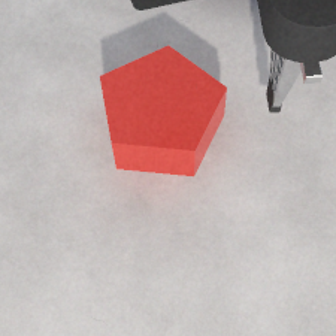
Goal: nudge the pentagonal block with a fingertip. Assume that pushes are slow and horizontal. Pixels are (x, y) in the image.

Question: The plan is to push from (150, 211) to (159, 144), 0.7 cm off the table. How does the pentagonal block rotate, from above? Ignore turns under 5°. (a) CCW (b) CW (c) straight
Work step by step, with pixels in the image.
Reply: In the image, it goes mostly up.
The center of mass is at (161, 113). Projected to the push's height, it's at (161, 121).
The push's line passes through the center of mass.
Pushing up, through the center of mass, slides it with almost no turn.
Answer: c
